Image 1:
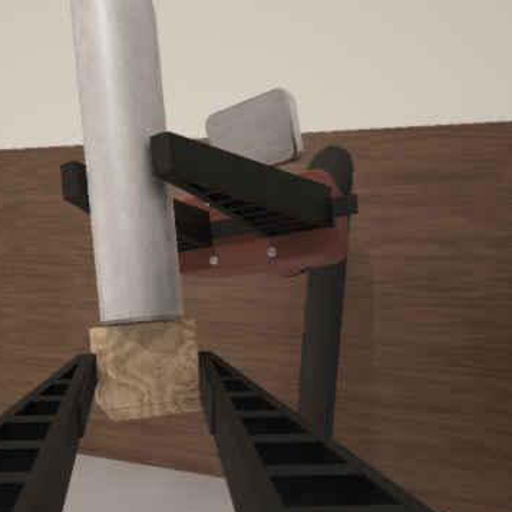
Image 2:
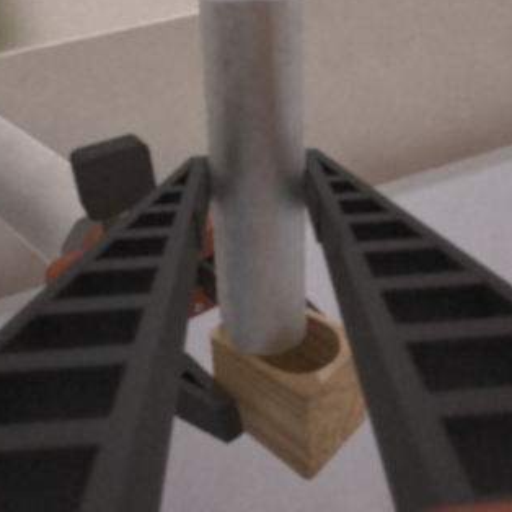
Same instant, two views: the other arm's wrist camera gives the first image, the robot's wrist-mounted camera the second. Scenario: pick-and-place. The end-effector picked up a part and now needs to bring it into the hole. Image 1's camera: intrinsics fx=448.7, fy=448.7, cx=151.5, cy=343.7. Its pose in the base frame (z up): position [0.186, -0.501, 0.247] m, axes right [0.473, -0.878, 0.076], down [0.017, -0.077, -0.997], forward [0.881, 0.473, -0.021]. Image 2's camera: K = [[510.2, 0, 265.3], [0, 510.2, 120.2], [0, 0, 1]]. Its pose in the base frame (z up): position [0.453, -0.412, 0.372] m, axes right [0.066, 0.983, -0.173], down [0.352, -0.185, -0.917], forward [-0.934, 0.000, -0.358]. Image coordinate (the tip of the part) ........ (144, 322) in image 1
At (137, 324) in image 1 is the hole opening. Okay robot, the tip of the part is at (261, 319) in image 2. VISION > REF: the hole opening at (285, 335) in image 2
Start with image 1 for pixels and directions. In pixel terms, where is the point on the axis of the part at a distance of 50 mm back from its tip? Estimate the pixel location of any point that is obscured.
(130, 174)
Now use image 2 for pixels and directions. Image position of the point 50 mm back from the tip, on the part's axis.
(255, 179)
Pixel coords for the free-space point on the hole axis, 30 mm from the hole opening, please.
(281, 250)
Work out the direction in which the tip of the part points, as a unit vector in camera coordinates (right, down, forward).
[0.03, 0.96, 0.28]
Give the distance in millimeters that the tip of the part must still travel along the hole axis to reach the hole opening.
0.6 mm
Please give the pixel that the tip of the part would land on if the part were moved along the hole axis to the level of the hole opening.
(261, 321)
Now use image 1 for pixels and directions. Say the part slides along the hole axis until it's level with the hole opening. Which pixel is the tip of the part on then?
(144, 324)
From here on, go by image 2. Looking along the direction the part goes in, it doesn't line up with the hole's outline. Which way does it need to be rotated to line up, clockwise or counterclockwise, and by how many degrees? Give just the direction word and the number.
counterclockwise 28
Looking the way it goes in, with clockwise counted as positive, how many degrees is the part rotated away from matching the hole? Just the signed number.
+28
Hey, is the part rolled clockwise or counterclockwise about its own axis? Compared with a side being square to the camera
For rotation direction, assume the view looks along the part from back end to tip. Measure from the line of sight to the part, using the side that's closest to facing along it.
counterclockwise
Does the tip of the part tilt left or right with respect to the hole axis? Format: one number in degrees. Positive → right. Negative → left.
-1
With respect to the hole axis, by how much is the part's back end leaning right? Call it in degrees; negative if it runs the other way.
+1
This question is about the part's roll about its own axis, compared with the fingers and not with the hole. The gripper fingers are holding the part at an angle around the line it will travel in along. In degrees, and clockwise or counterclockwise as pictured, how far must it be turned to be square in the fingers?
16 degrees, clockwise
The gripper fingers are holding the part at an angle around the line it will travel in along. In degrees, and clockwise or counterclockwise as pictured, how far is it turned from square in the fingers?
16 degrees, counterclockwise
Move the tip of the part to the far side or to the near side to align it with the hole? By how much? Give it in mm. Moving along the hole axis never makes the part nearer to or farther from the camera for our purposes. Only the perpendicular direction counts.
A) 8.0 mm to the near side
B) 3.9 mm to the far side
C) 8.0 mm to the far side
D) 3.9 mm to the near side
A
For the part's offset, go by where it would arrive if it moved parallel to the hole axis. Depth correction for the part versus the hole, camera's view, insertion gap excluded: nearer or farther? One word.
nearer
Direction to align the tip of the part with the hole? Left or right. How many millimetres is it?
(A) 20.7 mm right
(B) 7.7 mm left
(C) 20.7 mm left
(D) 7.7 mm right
D
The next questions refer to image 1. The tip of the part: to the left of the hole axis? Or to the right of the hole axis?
right
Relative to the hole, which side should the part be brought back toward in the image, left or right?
Left
